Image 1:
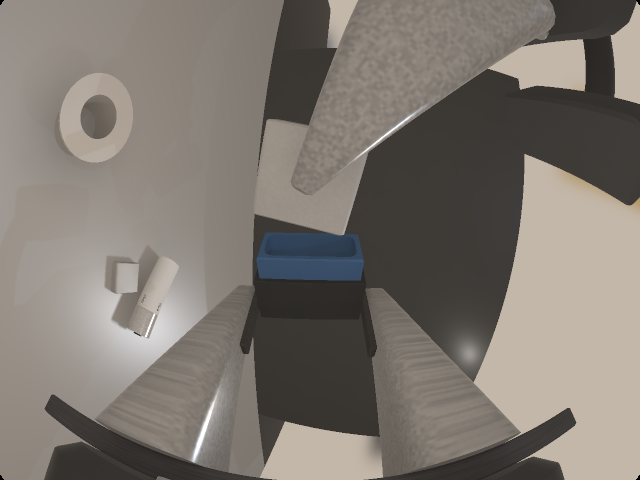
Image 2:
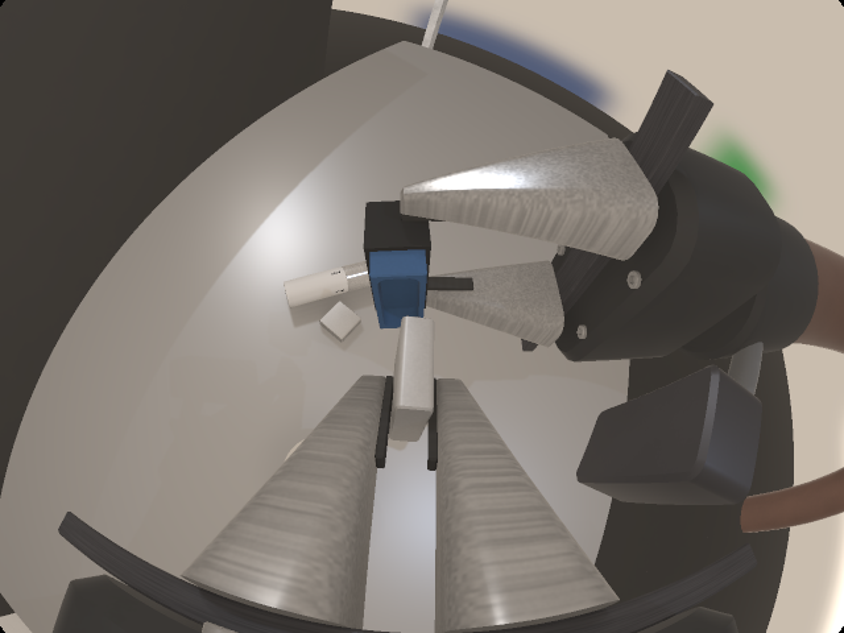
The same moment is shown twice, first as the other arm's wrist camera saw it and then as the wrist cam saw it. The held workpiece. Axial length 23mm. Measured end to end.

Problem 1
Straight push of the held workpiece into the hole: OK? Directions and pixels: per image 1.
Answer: No. Tilt the held workpiece's rear end 12 degrees left and 5 degrees to the near side, pivoting on its leading end. Turn it 7 degrees counterclockwise, as seen from its rear end. Move the held workpiece 3.0 mm right and 2.8 mm to the far side. Then push it straight in.
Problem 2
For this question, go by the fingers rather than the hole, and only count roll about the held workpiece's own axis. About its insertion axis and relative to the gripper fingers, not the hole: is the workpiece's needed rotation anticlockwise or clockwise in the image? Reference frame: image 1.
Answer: anticlockwise
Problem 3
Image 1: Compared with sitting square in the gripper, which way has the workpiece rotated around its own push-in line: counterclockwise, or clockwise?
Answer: It has rotated clockwise, by 7 degrees.
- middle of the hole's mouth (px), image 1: (310, 245)
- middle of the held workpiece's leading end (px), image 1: (299, 219)
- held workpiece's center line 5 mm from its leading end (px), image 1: (303, 201)
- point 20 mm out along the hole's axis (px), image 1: (311, 179)
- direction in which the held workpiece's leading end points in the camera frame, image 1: [-0.22, 0.86, 0.46]
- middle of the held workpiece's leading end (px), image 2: (412, 343)
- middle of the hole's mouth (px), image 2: (400, 305)
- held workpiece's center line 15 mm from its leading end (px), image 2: (410, 394)
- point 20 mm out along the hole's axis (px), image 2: (403, 376)
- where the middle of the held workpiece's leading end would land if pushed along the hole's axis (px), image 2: (410, 310)
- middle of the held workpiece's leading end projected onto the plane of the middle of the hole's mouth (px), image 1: (300, 250)
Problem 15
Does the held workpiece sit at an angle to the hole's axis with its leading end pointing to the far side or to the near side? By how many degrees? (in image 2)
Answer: 12 degrees to the far side
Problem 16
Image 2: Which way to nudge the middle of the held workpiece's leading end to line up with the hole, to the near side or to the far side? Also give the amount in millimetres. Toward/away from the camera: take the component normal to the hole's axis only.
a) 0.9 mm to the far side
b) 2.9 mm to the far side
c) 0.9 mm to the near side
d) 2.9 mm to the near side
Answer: d
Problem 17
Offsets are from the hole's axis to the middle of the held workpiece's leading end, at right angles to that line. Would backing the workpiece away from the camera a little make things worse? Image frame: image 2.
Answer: Yes
